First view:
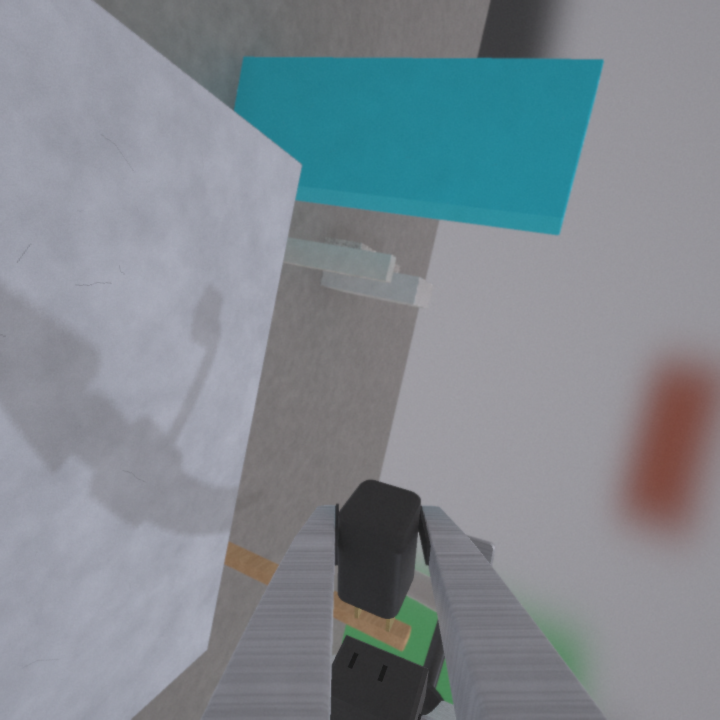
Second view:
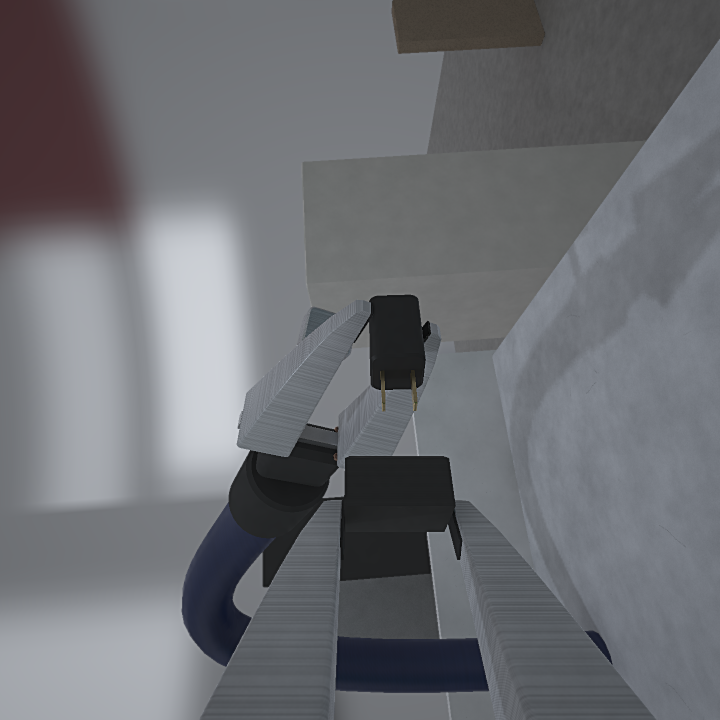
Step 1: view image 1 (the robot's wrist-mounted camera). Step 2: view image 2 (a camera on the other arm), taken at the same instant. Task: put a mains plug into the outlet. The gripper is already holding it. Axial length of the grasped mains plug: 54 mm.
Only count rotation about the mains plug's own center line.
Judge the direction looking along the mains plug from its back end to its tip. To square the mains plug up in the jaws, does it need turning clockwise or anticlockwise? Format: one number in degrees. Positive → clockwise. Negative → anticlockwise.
-26
